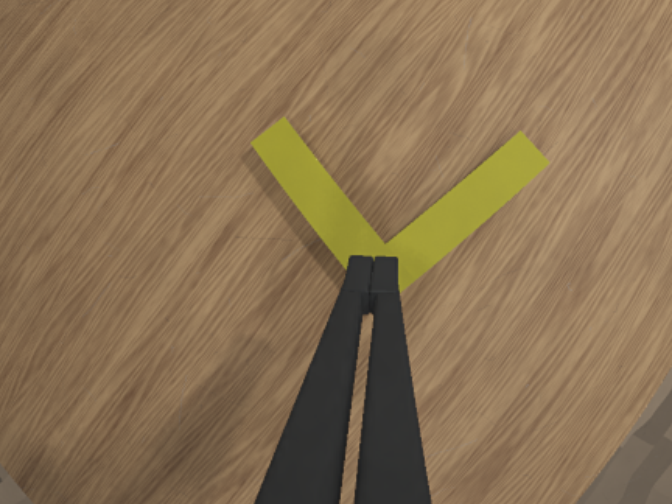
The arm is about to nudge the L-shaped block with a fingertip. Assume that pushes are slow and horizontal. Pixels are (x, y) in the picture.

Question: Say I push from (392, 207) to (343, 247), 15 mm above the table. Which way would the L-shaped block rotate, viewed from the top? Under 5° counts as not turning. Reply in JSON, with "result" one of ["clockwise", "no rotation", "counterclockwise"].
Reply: {"result": "no rotation"}
